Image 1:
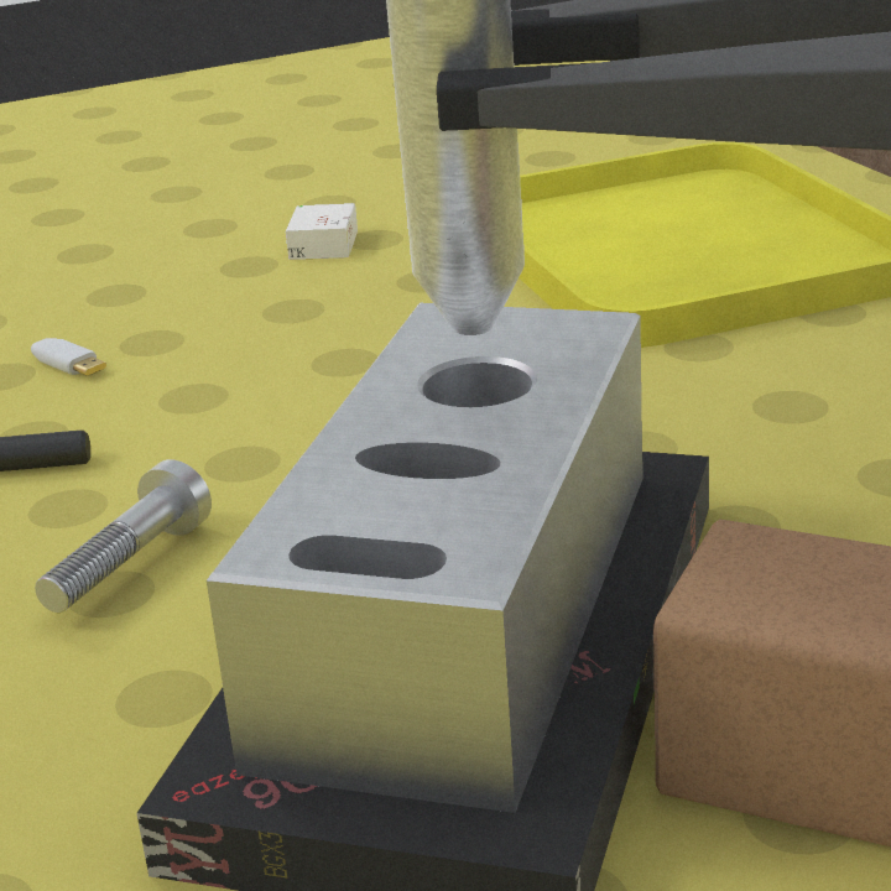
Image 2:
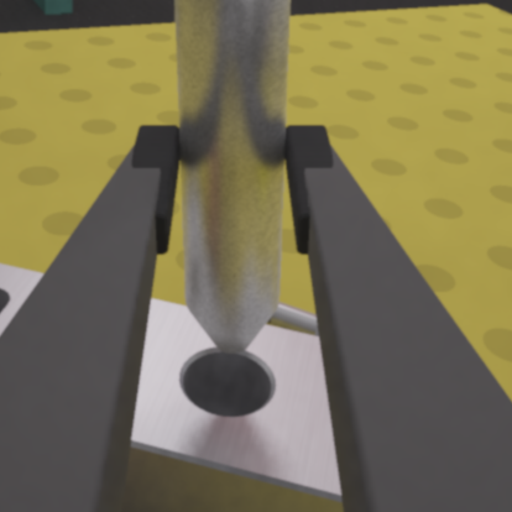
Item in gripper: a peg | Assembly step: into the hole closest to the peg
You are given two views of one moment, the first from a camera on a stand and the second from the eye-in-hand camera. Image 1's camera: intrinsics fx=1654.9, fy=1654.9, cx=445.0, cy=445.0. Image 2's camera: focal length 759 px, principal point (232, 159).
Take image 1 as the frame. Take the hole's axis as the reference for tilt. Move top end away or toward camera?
away

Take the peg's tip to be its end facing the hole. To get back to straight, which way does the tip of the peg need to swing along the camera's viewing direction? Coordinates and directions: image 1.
Toward the camera

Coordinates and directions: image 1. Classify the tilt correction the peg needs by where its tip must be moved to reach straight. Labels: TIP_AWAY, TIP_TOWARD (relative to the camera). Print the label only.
TIP_TOWARD
